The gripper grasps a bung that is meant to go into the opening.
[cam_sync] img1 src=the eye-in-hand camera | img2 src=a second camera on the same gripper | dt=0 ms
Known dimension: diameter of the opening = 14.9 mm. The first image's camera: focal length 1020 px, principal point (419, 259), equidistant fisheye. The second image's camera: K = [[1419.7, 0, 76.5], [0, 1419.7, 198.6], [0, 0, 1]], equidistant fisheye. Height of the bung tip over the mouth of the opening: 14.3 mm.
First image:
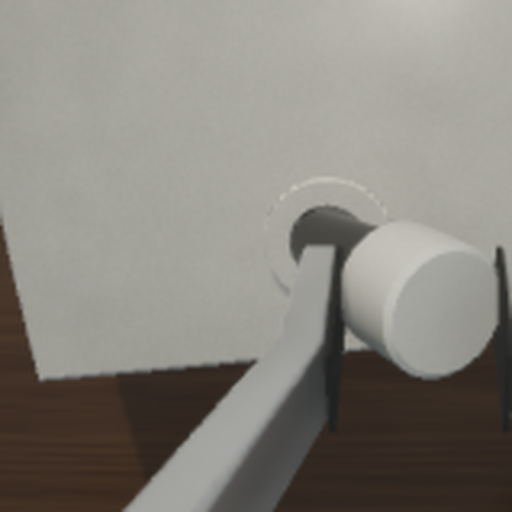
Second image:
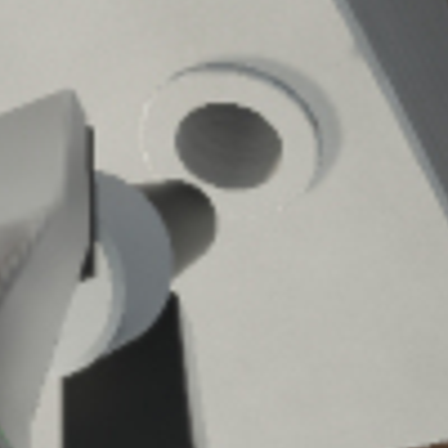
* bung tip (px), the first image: (319, 241)
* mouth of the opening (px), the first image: (327, 243)
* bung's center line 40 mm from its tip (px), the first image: (442, 310)
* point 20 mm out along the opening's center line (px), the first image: (317, 276)
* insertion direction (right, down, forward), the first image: [0.00, -0.30, 0.96]
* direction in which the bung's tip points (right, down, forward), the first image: [-0.52, -0.26, 0.81]
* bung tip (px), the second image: (177, 221)
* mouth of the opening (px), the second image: (228, 147)
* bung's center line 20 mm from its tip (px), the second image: (114, 248)
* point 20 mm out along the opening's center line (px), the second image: (200, 244)
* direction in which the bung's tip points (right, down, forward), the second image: [0.43, -0.14, 0.89]
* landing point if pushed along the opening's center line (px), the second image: (198, 154)
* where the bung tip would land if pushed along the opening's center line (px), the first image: (326, 220)
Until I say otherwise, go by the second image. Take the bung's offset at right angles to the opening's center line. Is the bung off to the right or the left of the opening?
It's off to the left.
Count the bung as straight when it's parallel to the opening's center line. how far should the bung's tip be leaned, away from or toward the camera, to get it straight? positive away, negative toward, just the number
-27°
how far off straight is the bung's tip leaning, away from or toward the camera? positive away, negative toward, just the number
+27°
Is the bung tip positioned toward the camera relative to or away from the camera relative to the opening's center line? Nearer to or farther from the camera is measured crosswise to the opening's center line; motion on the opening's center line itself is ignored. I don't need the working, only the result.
away
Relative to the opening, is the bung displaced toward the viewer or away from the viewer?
Away from the viewer
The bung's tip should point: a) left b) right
a
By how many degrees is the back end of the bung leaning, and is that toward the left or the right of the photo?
17°, toward the left.
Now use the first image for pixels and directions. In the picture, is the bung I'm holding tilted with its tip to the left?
Yes
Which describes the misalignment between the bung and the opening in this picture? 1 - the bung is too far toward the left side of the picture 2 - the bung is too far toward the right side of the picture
1
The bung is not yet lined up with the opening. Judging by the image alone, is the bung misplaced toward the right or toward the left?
Toward the left
